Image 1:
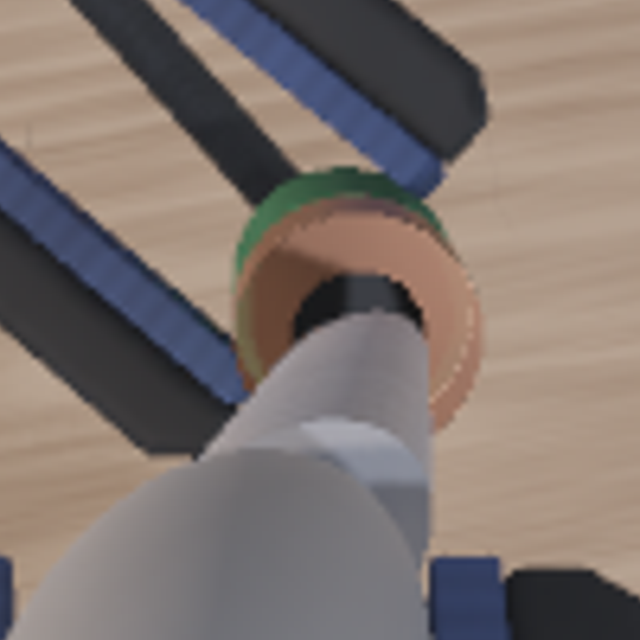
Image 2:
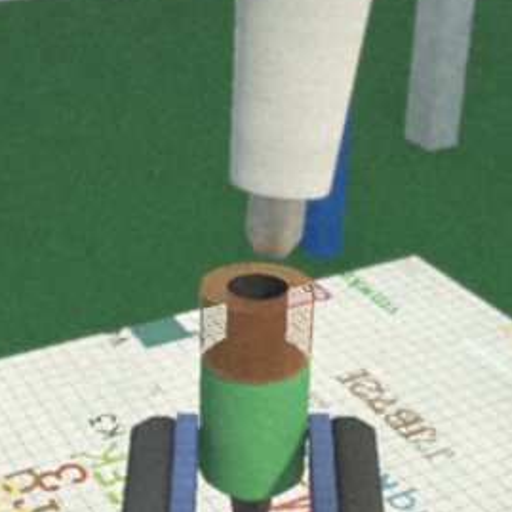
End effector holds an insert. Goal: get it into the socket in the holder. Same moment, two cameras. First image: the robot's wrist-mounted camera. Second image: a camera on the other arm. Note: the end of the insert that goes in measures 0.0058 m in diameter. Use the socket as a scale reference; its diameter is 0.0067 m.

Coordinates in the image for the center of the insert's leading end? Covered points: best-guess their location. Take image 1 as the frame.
x=347, y=374
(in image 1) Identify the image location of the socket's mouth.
x=358, y=337
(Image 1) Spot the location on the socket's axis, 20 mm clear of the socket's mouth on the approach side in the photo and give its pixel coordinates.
x=374, y=402
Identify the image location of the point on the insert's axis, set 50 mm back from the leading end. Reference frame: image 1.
x=250, y=609
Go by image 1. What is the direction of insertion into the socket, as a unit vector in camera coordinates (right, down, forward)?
[0.01, -0.11, 0.99]
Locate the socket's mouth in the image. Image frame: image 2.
x=257, y=286
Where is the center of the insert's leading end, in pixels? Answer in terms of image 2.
x=271, y=248
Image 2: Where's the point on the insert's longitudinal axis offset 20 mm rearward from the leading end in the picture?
x=294, y=65
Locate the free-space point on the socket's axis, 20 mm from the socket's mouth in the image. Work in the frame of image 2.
x=263, y=103
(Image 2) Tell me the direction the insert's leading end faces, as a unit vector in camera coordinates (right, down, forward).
[-0.10, 0.86, 0.50]
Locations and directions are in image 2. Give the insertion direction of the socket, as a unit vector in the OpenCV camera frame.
[-0.03, 0.89, 0.45]
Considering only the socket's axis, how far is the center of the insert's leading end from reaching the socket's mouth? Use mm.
4.3 mm
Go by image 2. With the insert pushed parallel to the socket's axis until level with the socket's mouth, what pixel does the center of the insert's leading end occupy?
x=270, y=286
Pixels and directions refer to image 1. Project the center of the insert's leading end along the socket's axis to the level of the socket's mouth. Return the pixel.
x=344, y=360
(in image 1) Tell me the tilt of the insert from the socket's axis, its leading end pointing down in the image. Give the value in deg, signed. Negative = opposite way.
-1
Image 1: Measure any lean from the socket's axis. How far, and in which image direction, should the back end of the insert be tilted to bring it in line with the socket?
6° to the right
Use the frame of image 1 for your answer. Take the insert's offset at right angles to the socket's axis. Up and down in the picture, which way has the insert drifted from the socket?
Down
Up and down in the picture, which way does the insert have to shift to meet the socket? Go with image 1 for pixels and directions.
Up
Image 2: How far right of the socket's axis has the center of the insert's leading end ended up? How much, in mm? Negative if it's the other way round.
1.3
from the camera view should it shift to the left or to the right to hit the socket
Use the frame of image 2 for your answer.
to the left
